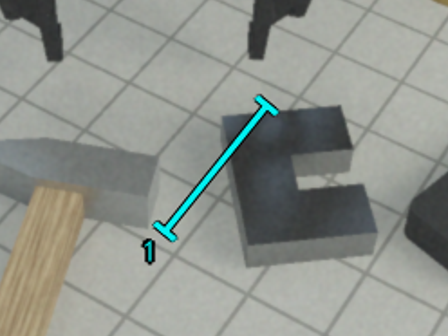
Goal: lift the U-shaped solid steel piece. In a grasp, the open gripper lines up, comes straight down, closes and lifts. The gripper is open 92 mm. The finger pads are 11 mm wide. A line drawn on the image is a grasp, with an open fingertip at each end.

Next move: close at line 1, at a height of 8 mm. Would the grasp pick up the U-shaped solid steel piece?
No.
